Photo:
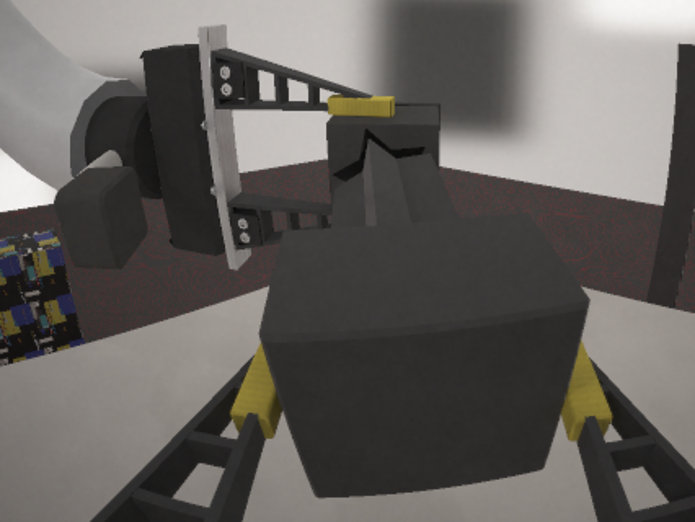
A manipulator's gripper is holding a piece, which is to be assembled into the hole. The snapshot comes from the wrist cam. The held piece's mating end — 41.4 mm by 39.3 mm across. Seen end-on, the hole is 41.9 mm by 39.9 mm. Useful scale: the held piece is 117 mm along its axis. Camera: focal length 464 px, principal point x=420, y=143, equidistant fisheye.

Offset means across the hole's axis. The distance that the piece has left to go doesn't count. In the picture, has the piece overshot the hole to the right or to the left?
It has overshot to the right.

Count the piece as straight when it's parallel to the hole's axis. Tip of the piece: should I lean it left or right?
Right.

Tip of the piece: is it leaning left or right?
Left.
